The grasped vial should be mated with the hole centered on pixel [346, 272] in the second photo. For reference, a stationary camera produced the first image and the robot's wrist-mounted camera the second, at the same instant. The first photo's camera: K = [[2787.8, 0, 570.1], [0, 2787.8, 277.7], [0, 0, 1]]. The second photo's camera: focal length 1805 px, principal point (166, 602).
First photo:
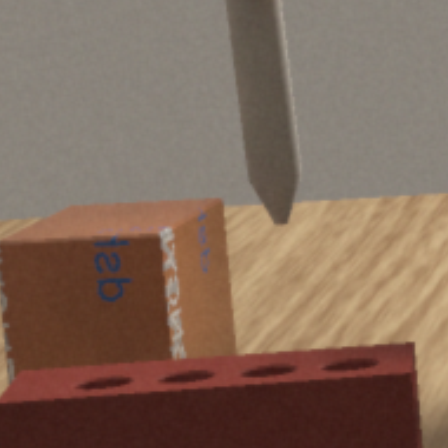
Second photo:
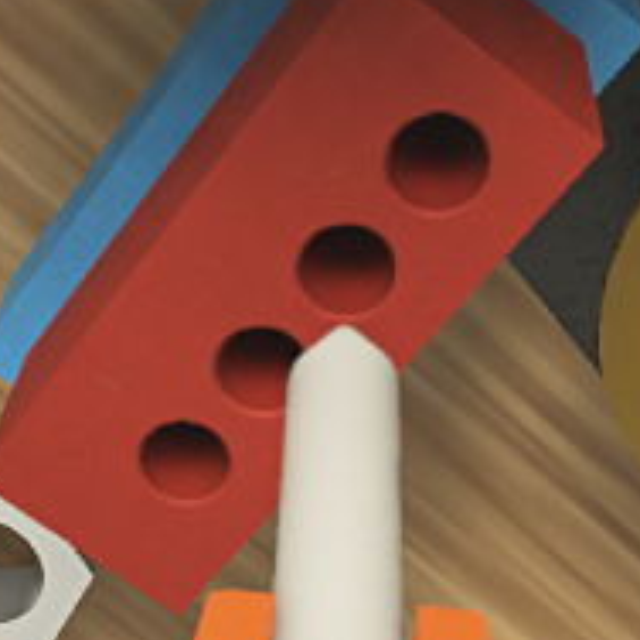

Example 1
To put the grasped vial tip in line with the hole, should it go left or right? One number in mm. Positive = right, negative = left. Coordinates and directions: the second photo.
-0.4
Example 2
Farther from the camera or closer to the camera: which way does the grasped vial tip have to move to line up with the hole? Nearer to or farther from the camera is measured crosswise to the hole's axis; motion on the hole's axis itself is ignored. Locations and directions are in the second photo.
Farther
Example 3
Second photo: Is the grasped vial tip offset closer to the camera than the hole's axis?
Yes
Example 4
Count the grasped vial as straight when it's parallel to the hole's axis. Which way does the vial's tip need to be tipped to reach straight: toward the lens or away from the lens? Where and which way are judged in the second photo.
Away from the lens, by 4°.
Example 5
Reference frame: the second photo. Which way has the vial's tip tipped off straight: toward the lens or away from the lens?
Toward the lens, by 4°.
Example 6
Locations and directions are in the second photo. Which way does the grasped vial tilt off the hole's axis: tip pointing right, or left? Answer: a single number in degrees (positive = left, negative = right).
+2
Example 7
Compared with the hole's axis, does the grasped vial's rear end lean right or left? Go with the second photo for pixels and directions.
Right
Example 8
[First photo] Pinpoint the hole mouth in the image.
(266, 370)
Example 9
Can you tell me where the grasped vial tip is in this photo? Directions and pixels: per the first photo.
(281, 223)
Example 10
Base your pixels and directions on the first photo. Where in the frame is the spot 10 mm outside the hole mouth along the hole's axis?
(261, 308)
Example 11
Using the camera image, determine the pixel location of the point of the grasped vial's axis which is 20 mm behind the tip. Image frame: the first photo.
(265, 98)
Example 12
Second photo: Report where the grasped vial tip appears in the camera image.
(344, 337)
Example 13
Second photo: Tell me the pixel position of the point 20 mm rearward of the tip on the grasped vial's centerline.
(341, 479)
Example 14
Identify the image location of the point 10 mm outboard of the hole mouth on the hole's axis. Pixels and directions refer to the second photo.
(341, 319)
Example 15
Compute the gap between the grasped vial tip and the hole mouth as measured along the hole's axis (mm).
22.9
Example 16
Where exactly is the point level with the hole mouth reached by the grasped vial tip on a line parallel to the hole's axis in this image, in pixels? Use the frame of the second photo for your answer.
(356, 225)
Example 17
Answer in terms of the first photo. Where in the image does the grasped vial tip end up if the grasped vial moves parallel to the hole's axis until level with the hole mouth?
(293, 366)
